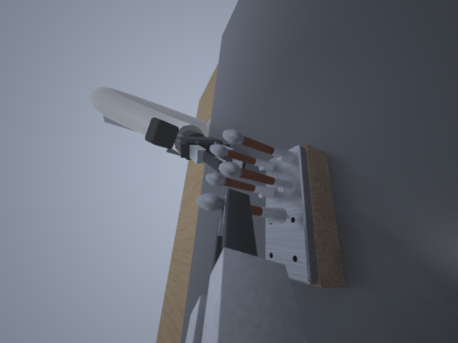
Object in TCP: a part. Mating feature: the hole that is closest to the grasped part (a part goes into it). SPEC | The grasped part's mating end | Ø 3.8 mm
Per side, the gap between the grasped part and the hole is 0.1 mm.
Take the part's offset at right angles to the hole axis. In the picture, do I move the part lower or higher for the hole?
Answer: Move it lower in the picture.

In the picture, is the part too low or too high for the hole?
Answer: It's too high in the picture.
